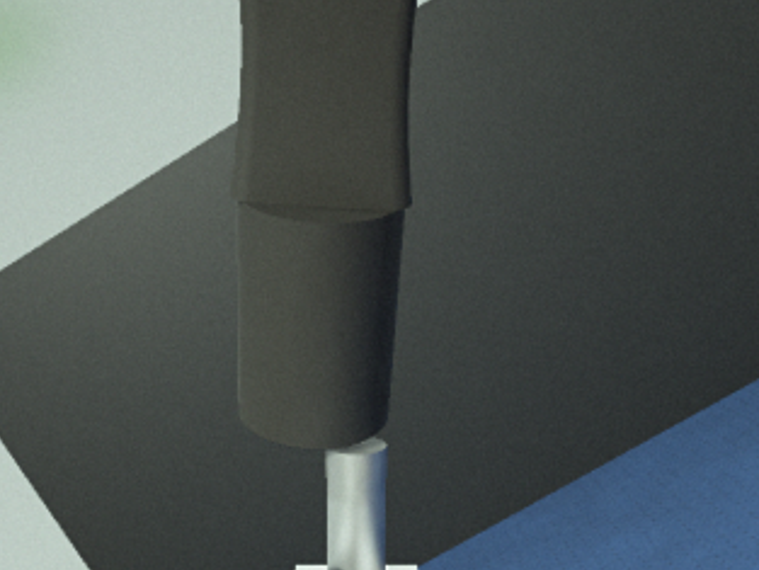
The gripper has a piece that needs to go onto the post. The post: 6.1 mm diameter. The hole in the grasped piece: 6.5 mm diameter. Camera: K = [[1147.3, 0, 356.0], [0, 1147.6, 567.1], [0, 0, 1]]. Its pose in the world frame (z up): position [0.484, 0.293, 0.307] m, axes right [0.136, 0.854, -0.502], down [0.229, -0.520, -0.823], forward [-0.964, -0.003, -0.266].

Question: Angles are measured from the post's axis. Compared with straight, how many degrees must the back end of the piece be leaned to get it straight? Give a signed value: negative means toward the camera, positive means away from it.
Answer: +13°
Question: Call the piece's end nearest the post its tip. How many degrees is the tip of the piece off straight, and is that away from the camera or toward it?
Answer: 13°, away from the camera
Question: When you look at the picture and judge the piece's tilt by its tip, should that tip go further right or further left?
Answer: The tip should go further right.
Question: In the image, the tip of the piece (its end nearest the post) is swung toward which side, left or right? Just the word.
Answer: left
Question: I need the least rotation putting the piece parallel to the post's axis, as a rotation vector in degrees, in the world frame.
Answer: [1, -12, 6]
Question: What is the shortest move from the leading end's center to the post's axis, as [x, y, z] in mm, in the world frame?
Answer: [4.1, 3.0, -2.6]
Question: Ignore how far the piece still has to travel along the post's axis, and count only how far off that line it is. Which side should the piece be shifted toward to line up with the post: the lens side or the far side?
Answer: the lens side
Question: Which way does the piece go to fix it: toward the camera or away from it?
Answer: Toward the camera, 3.7 mm.
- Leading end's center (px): [313, 412]
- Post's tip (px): [356, 445]
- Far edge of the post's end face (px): [355, 436]
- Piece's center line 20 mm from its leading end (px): [320, 224]
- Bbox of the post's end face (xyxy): [326, 436, 386, 454]
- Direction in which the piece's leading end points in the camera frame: [-0.05, 0.79, 0.60]
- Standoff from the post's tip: 2.4 mm
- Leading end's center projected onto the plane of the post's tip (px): [313, 434]
